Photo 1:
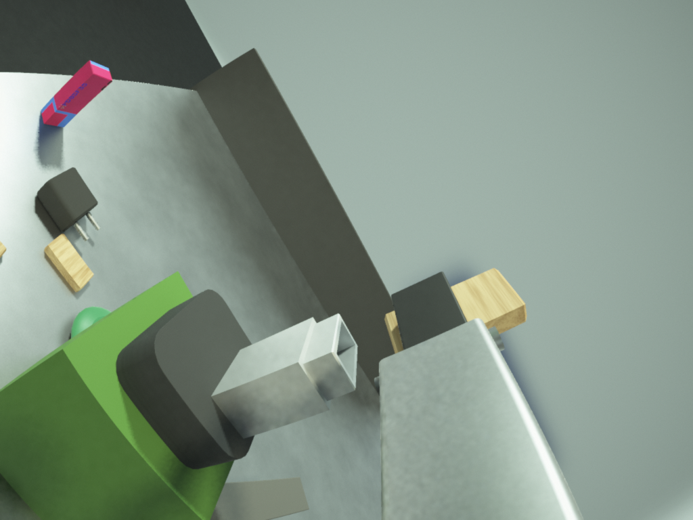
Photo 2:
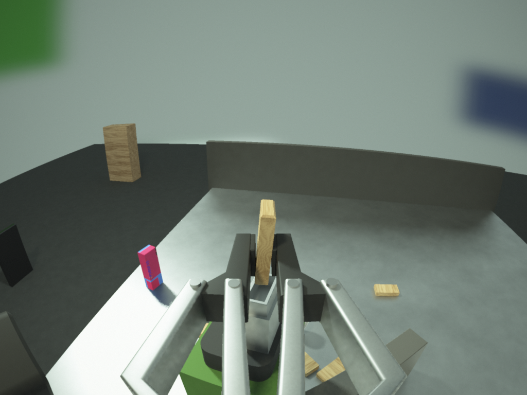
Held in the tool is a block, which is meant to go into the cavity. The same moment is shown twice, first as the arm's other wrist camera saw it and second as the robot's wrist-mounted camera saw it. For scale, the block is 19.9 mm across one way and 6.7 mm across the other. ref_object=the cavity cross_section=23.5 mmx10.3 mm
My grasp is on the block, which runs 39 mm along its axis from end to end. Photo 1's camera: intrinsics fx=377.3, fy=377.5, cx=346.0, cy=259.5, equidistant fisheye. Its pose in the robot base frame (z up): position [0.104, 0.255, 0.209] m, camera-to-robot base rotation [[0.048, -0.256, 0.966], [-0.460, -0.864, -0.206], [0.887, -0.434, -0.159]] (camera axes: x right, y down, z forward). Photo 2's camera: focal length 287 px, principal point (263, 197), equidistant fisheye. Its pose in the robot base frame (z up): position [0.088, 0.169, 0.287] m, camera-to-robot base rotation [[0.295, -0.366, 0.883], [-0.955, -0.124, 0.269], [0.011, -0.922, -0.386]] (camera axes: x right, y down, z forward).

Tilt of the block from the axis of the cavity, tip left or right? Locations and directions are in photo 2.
Left
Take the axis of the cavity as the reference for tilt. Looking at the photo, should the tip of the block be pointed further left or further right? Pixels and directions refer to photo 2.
It should be pointed further right.
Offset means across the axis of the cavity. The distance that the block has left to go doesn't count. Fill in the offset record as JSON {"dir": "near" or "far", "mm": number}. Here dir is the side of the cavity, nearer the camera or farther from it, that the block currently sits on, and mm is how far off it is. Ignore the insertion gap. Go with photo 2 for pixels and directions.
{"dir": "near", "mm": 7}
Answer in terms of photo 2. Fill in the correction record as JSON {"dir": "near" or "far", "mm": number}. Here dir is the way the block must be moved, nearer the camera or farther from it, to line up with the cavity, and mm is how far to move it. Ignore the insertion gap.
{"dir": "far", "mm": 7}
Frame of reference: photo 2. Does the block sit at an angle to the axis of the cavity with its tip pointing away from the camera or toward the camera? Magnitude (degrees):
Toward, 1.4°
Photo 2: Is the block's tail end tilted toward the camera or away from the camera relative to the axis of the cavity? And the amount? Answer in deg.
Away, 1.4°
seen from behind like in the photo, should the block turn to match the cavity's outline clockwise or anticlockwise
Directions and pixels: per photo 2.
clockwise
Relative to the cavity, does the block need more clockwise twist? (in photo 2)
Yes.
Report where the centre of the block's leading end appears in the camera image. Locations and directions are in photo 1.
(393, 343)
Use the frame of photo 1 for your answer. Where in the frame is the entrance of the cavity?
(346, 348)
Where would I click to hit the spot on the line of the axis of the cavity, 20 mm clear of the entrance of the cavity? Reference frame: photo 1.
(404, 322)
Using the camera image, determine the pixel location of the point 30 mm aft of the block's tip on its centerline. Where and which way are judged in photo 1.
(486, 304)
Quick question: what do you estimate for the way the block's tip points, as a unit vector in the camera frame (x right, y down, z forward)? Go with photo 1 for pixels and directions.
[-0.92, 0.39, 0.10]
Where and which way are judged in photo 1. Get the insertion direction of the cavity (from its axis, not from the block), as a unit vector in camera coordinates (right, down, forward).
[-0.89, 0.43, 0.16]
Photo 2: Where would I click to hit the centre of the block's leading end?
(261, 274)
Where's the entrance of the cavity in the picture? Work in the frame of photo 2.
(261, 286)
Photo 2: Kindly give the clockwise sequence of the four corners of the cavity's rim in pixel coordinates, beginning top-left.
(259, 273), (275, 276), (264, 302), (246, 298)
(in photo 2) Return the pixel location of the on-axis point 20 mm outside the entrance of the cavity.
(262, 258)
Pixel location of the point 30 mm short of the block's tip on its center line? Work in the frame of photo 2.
(266, 223)
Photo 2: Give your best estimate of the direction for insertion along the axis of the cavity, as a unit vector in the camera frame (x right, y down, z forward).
[-0.01, 0.92, 0.39]
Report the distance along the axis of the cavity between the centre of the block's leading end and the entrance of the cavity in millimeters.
15 mm
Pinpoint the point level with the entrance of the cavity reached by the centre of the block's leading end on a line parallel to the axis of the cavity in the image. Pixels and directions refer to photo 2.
(261, 294)
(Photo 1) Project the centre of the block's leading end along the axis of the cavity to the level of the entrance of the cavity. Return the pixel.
(348, 363)
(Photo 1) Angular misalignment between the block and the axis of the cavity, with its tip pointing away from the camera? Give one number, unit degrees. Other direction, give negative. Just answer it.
-4.0
